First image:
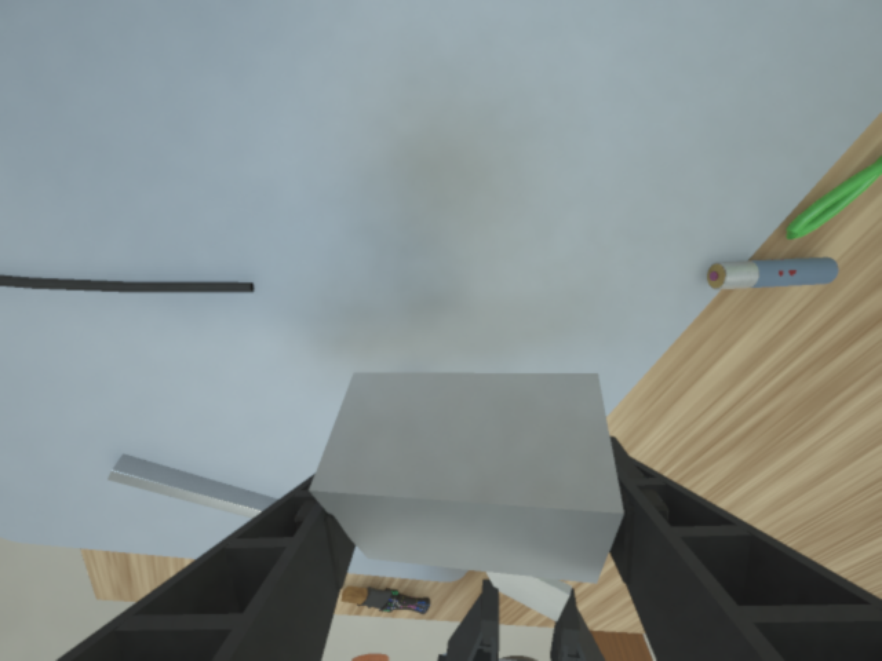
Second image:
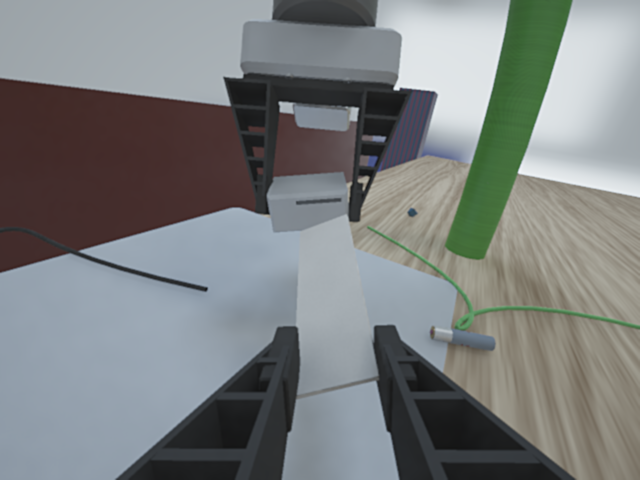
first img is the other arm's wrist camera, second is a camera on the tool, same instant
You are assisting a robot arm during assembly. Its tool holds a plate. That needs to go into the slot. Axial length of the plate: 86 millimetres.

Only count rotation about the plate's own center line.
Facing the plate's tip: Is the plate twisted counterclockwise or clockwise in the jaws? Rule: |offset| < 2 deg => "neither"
clockwise
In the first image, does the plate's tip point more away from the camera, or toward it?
toward
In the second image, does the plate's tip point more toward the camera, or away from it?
away
